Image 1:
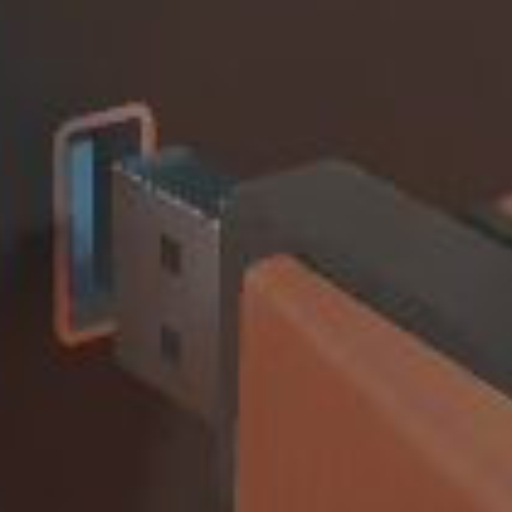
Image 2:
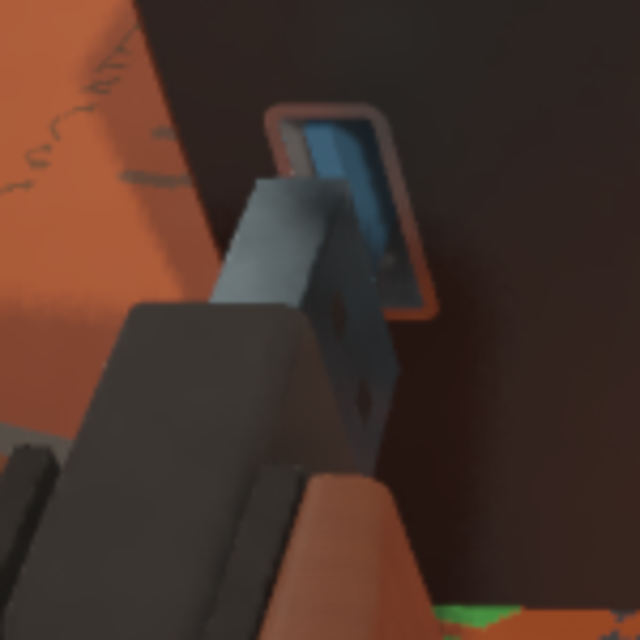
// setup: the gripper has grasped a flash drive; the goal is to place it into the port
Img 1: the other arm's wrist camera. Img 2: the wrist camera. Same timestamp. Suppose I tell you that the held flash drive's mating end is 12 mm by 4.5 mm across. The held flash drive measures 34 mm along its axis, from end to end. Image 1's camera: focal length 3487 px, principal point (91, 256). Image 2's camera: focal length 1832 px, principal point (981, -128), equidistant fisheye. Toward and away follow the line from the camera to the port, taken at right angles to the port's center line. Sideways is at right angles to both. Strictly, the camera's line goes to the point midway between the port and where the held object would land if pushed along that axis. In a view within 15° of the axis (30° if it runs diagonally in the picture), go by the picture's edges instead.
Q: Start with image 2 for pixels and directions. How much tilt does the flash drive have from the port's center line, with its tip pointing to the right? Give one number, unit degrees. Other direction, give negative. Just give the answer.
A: -1
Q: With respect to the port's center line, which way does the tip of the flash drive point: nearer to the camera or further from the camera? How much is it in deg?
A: 3 degrees further
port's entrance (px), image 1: (103, 224)
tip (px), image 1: (145, 253)
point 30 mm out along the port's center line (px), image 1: (419, 455)
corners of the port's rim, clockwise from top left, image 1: (65, 133), (140, 114), (140, 312), (67, 333)
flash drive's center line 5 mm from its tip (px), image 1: (197, 285)
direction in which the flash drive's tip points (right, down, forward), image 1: [-0.55, -0.34, 0.76]
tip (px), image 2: (330, 275)
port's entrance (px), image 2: (353, 217)
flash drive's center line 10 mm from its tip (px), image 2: (282, 426)
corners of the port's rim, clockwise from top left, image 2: (276, 116), (371, 116), (426, 309), (337, 308)
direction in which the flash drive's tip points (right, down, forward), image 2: [-0.07, -0.47, 0.88]
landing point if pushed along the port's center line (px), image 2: (352, 215)
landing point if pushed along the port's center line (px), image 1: (103, 223)
